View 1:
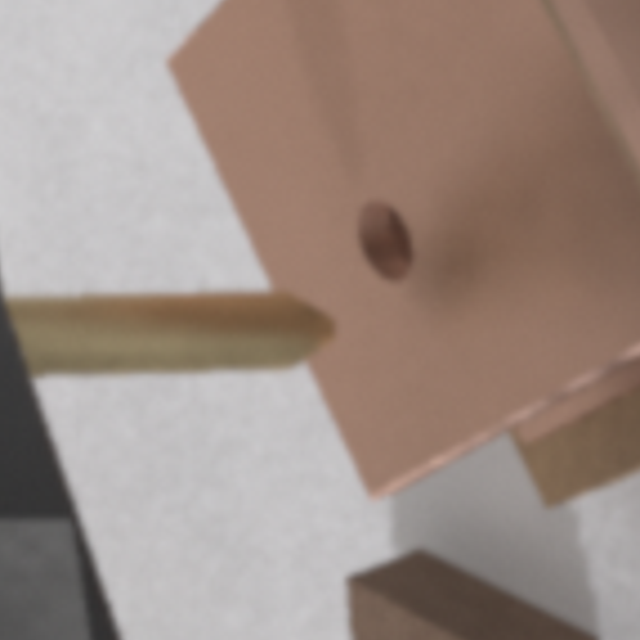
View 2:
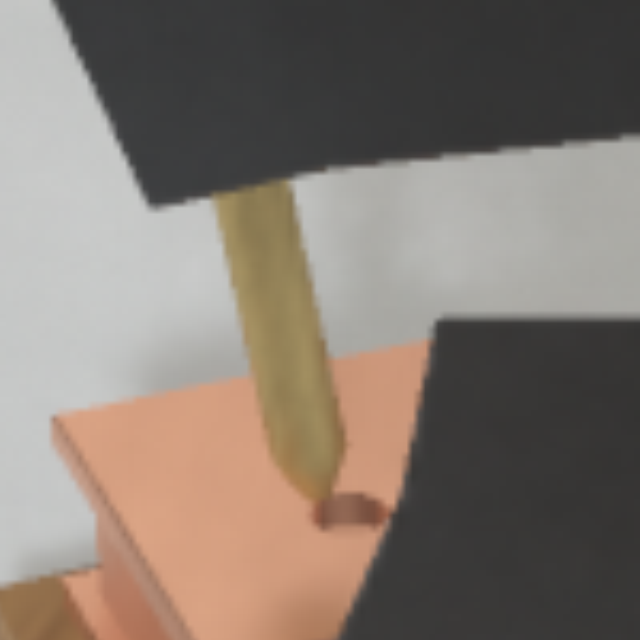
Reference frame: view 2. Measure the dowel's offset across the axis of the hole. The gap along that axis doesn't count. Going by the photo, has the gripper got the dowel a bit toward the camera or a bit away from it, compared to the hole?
A bit toward the camera, 5.0 mm.
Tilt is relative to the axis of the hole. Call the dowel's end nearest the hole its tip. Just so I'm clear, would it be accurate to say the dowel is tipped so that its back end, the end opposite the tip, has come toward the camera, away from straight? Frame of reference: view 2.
No
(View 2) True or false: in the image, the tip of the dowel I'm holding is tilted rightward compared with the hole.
True
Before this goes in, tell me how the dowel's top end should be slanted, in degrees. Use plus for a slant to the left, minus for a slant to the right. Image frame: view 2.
-10°
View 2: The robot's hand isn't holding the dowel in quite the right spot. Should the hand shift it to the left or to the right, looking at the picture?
It should shift it to the right.
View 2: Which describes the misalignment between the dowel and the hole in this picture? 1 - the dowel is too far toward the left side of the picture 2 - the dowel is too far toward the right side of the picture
1
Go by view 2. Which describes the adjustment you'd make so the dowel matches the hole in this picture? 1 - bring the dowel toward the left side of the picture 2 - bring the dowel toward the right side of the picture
2
